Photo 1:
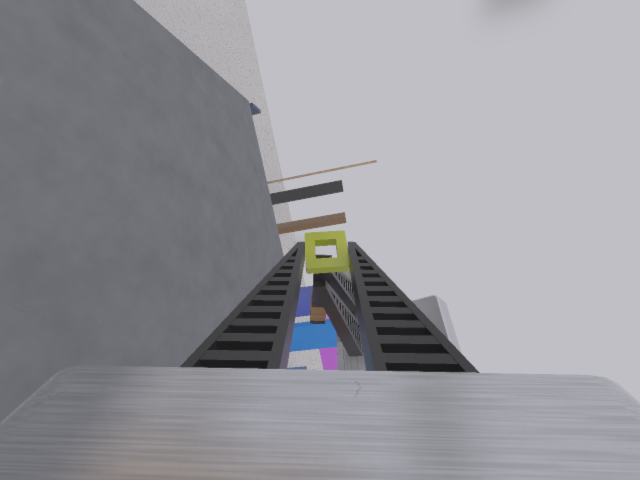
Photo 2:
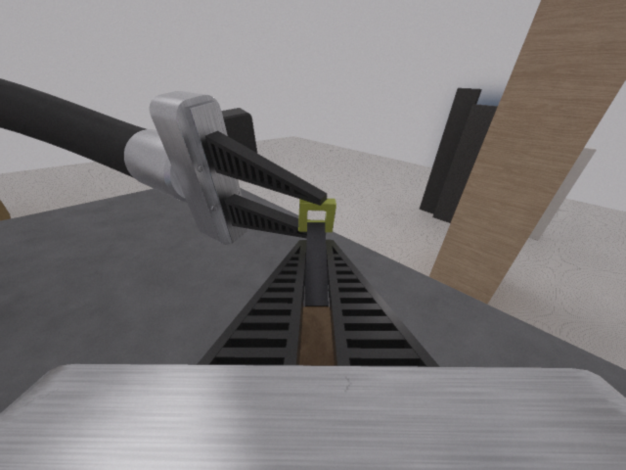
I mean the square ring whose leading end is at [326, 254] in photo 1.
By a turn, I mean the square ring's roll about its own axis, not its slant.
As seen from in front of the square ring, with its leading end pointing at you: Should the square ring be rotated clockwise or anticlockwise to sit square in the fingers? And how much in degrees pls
Anticlockwise, 4°

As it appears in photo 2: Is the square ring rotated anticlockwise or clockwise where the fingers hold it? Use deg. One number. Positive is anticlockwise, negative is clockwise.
-4

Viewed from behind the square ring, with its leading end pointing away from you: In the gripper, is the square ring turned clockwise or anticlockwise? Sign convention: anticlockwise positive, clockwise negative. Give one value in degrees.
4

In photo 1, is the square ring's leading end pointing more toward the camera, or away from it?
Away

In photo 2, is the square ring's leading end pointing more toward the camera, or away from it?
Toward
